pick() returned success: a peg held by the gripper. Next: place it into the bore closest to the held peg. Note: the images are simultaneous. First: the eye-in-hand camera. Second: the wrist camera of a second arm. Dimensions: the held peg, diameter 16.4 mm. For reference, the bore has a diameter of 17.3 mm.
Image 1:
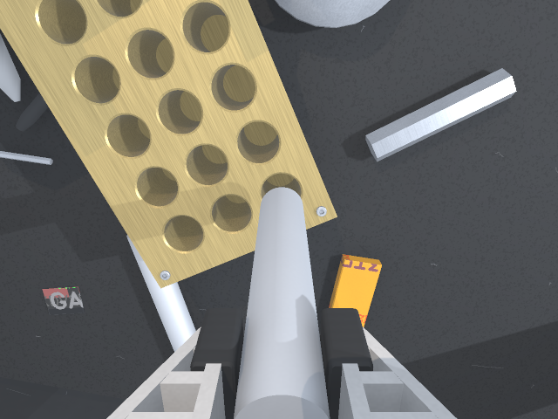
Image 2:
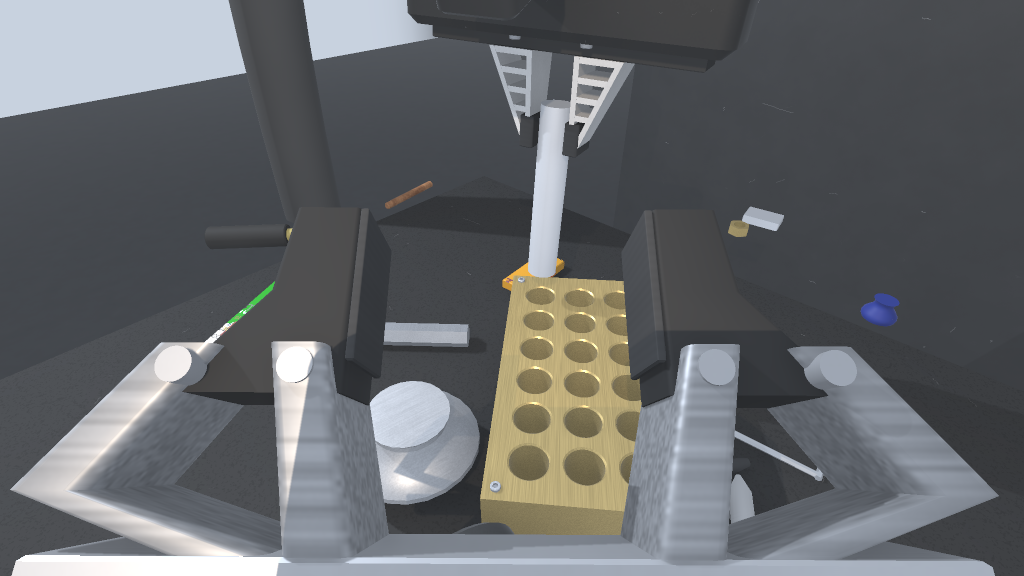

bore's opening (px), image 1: [281, 193]
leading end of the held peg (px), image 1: [281, 207]
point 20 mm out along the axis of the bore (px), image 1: [282, 209]
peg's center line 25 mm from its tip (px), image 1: [281, 237]
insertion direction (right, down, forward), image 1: [-0.02, -0.34, 0.94]
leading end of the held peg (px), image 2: [541, 270]
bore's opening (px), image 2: [540, 295]
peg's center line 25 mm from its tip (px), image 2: [545, 232]
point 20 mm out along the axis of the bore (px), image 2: [541, 268]
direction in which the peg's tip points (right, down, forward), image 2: [-0.04, 0.83, 0.55]
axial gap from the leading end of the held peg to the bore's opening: 19 mm
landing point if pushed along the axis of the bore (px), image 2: [540, 295]
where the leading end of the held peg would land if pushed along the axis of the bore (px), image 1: [280, 192]
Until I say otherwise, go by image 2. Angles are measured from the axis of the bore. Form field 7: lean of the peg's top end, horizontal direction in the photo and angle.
Right, 2°
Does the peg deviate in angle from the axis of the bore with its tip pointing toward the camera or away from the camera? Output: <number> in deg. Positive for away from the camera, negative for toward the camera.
-3
